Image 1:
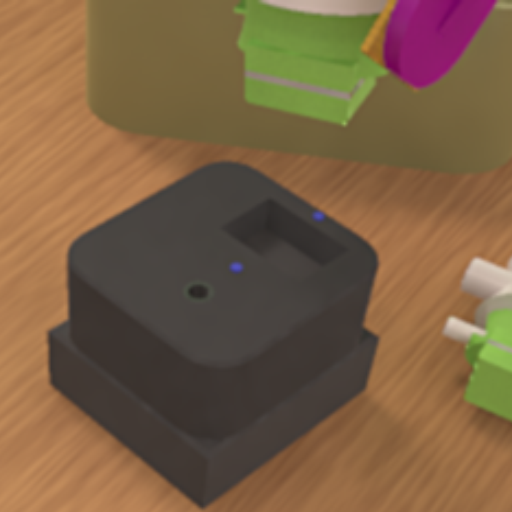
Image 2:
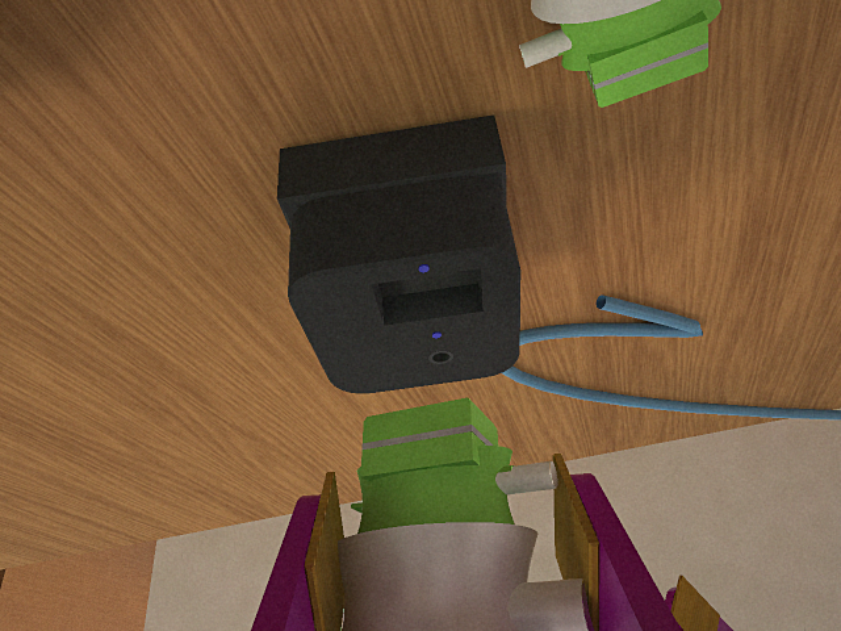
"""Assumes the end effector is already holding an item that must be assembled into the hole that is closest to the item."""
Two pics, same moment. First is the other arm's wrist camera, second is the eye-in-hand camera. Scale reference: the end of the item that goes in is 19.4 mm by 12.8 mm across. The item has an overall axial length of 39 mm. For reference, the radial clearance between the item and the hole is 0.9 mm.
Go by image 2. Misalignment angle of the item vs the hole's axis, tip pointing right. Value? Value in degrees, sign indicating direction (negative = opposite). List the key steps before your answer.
Tip at [431, 420]
30 mm back along its center line: [432, 611]
If it were straight, that would be at [451, 608]
The difference has a component of 18.8 px left
At about 6.84 px/mm, that's 18.8 / 6.84 = 2.7 mm
Its back end leans asin(2.7 / 30) = 5° that way, so its tip points right
So: +5
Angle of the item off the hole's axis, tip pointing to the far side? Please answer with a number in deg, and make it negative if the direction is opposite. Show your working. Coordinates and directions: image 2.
If it were straight, the item would be seen about 65° from end-on
It's seen about 67° from end-on
Its back end leans 67 - 65 = 2° to the far side, so its tip points to the near side
So: -2
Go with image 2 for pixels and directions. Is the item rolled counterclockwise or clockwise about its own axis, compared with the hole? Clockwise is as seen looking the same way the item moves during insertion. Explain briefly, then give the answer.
Across its tip, its midline runs from [384, 428] to [481, 411]
Matched to the hole, that would run from [378, 422] to [484, 417]
So it's rolled about 18° counterclockwise
So: counterclockwise
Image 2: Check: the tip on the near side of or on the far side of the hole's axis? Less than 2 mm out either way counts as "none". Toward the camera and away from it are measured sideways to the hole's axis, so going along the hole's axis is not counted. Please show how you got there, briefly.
Image 2: tip at [431, 420], hole at [429, 298]
Image 1: tip at [309, 96], hole at [284, 238]
Let g be the gap along the axis, d the offset away from image 2's camera, and s the offset to the right in image 2
s ≈ -2.3 mm
In image 2 it looks 20.9 mm out along the axis: 0.81 g + 0.59 d + 0.01 s = 20.9
In image 1 it looks 24.5 mm out along the axis: 0.79 g - 0.47 d - 0.39 s = 24.5
Solving: g = 28.1 mm, d = -3.1 mm
So: near side
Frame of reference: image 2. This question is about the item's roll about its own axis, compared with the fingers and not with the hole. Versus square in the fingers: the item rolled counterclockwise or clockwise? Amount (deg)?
22° counterclockwise
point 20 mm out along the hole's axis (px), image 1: [299, 148]
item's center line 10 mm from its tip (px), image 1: [313, 40]
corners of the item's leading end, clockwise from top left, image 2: [367, 416], [468, 397], [493, 423], [399, 440]
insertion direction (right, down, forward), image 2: [-0.09, -0.82, 0.57]
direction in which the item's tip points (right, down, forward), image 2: [0.00, -0.85, 0.53]
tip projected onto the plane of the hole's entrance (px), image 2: [417, 290]
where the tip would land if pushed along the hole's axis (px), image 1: [287, 226]
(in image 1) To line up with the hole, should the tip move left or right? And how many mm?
0.2 mm left
